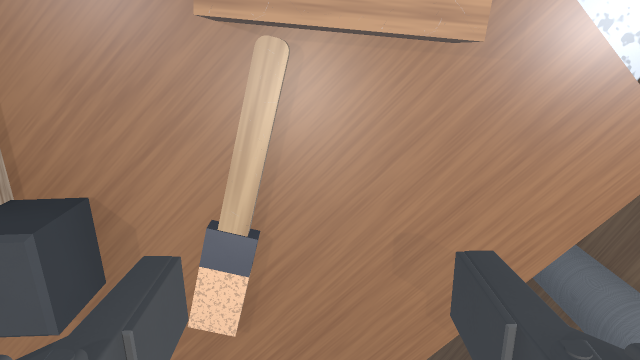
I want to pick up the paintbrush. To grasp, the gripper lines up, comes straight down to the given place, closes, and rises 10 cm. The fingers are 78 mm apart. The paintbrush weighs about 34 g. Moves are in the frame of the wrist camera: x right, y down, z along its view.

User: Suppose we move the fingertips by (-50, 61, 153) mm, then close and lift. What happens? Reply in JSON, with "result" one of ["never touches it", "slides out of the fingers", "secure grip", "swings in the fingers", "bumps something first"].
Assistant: {"result": "secure grip"}

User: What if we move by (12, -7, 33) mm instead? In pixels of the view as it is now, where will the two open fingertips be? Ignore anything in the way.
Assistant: (246, 245) and (457, 242)

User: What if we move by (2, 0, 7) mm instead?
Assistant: (199, 282) and (451, 278)

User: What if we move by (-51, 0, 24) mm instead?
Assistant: (61, 270) and (285, 266)

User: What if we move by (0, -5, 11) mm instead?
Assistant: (196, 263) and (441, 259)
